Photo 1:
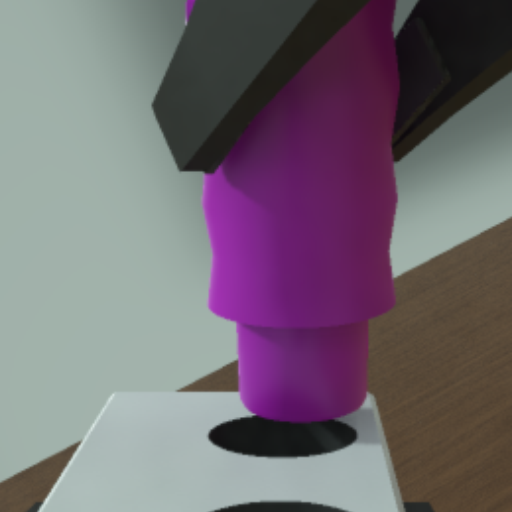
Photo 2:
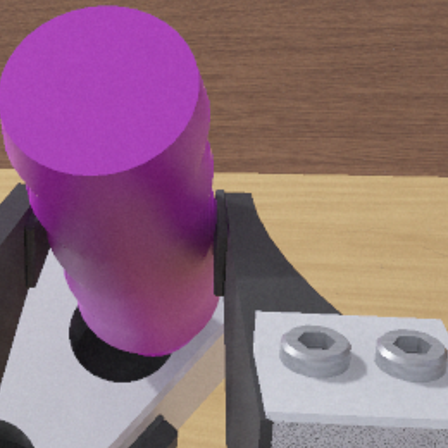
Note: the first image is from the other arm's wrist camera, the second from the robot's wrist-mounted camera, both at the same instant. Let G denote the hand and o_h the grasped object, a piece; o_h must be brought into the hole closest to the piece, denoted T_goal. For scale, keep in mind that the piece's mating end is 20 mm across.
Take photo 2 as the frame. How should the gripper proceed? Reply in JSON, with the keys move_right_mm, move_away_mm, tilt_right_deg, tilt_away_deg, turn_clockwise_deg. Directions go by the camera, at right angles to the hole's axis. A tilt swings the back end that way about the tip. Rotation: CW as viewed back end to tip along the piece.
{"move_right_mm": -7.0, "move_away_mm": -2.3, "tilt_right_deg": 5, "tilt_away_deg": 3, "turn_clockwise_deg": 0}
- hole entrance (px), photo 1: [282, 434]
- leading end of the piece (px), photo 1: [303, 399]
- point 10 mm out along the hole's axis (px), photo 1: [282, 370]
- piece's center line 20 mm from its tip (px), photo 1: [301, 273]
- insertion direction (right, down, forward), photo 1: [0.00, 0.94, 0.34]
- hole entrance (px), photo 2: [123, 330]
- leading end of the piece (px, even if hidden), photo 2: [155, 311]
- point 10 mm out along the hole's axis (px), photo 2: [121, 311]
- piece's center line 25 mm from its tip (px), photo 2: [143, 264]
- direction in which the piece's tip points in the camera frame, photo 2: [0.07, 0.46, 0.88]
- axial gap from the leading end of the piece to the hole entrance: 3.6 mm
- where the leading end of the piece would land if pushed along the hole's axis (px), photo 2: [155, 318]
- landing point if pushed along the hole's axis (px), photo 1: [303, 422]

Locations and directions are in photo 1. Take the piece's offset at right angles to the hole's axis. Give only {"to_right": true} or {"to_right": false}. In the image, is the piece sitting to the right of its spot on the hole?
{"to_right": true}

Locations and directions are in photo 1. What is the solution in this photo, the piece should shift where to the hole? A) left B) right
A
